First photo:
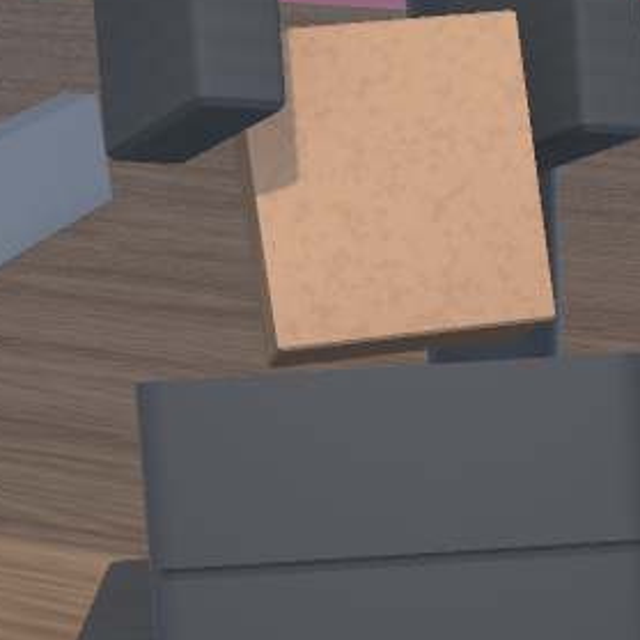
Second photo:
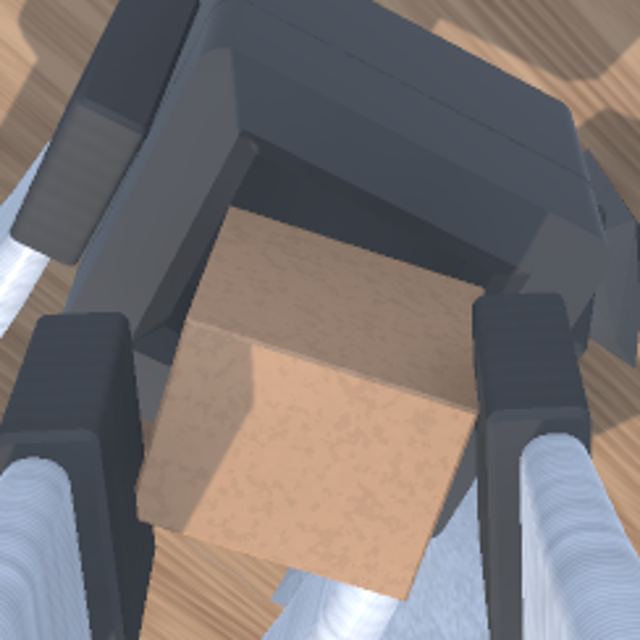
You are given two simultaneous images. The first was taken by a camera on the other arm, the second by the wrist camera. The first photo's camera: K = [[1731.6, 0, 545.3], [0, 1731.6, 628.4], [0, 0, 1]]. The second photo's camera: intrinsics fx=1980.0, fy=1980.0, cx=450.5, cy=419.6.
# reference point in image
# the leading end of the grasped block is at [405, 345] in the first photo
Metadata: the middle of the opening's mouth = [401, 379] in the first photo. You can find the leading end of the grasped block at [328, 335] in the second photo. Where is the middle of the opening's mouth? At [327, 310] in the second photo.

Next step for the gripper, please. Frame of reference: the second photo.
Tilt the grasped block's back end 3.9° to the right, pivoting on its leading end. Roll it 10.5° clockwise, as seen from its back end. Shift the grasped block 1.0 mm nearer to the camera. Then slide it straight in.

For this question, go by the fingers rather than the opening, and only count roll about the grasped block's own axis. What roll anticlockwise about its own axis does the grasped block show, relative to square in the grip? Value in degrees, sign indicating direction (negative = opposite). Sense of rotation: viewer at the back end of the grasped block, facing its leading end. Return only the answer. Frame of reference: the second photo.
-20.4
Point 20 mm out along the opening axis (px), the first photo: [382, 106]
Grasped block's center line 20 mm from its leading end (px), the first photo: [366, 70]
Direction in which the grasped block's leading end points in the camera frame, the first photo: [0.13, 0.99, 0.10]
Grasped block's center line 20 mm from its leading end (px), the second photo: [302, 455]
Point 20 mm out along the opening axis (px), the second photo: [321, 433]
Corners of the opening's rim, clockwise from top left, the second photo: [254, 163], [495, 284], [395, 447], [161, 337]
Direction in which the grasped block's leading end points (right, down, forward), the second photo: [0.03, -0.44, 0.90]
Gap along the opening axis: 2.5 mm
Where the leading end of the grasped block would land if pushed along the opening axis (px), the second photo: [328, 322]
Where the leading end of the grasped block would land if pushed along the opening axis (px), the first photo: [407, 378]

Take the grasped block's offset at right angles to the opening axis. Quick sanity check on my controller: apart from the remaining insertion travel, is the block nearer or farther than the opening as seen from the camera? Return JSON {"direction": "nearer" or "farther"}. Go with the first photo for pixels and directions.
{"direction": "nearer"}
